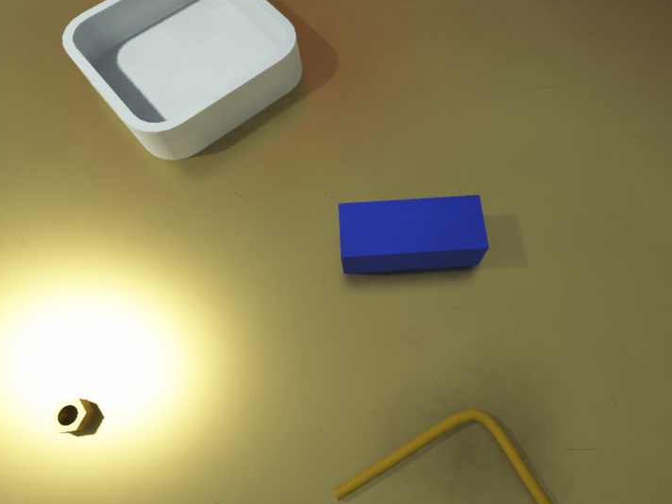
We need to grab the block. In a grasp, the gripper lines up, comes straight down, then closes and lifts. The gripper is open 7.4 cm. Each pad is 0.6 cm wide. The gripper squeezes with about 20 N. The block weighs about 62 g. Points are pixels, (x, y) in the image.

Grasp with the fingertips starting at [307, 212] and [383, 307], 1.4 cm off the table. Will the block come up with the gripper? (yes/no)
no
